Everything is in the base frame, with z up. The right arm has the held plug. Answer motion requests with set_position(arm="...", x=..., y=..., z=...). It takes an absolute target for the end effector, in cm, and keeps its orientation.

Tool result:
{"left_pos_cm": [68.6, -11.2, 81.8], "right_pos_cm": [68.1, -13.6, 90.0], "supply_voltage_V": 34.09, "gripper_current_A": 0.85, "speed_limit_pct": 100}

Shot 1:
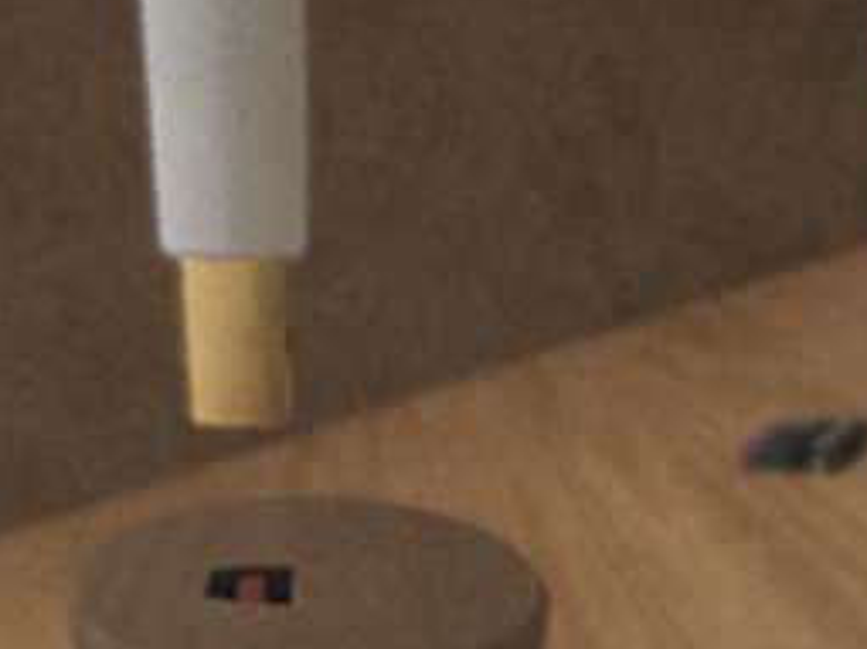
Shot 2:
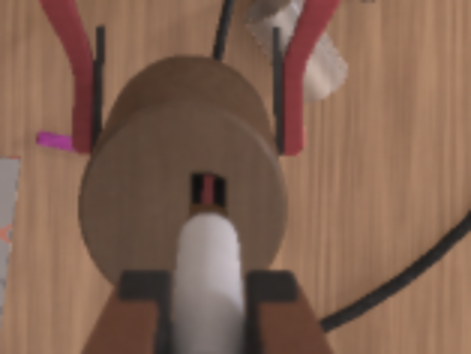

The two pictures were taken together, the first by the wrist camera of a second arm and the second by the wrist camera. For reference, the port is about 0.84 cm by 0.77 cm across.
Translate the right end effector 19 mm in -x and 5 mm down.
set_position(arm="right", x=66.2, y=-13.6, z=89.5)

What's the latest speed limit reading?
100%
